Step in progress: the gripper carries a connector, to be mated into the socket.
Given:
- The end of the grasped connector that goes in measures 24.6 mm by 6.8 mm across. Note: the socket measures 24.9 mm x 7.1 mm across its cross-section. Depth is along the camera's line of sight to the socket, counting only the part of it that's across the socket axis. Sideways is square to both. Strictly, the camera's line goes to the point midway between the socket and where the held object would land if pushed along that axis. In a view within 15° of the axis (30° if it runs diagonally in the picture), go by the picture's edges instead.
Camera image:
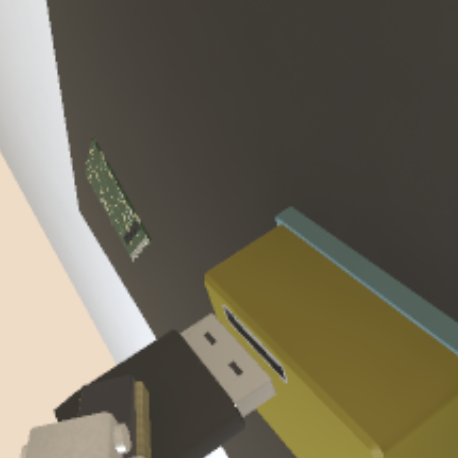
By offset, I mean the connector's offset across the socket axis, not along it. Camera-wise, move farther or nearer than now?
Farther
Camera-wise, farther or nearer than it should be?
Nearer
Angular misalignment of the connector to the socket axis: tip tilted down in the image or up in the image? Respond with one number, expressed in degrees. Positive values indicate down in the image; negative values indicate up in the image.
0.8
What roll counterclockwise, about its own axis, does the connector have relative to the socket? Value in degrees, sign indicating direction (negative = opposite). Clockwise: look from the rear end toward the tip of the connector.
3.0
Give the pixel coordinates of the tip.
[242, 351]
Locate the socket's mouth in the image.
[253, 341]
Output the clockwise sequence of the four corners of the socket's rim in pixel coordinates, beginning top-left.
[223, 305], [281, 365], [285, 381], [228, 320]
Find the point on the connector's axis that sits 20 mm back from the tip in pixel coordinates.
[170, 399]
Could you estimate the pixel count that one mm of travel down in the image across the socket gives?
4.0
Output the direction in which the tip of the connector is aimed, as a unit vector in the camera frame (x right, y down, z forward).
[0.85, -0.50, 0.19]
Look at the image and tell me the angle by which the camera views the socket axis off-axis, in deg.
76.6°
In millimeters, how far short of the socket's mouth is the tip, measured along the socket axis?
7.5 mm
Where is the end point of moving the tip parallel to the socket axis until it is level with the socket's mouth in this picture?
[267, 333]
